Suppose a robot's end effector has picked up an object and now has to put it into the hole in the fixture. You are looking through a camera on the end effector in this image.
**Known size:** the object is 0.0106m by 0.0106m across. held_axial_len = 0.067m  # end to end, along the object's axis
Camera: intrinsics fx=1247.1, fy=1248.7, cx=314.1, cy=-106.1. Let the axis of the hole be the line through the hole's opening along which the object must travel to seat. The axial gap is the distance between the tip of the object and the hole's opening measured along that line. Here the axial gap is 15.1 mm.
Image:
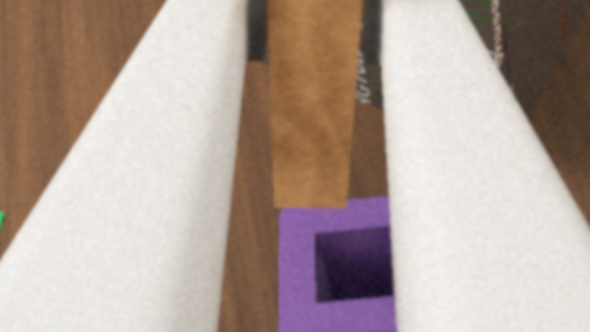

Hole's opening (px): [353, 263]
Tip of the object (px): [310, 174]
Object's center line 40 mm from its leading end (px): [314, 32]
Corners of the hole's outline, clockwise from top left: [314, 232], [390, 225], [395, 296], [315, 303]
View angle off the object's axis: 25°
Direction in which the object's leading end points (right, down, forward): [-0.01, 0.62, 0.79]
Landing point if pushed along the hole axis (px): [325, 229]
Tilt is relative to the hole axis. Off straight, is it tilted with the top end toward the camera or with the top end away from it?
Top toward
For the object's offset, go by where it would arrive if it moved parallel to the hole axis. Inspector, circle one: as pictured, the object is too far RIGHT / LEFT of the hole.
Left
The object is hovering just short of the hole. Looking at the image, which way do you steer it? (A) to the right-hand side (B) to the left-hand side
A
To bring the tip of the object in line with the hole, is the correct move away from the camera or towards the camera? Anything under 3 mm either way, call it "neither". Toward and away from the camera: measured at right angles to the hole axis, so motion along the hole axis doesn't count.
Towards
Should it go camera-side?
Yes.
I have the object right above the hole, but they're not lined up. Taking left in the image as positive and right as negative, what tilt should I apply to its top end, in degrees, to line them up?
7°
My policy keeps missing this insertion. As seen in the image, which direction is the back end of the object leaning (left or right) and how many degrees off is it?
Right, 7 degrees
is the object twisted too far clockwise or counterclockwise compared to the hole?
clockwise
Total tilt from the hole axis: 13°
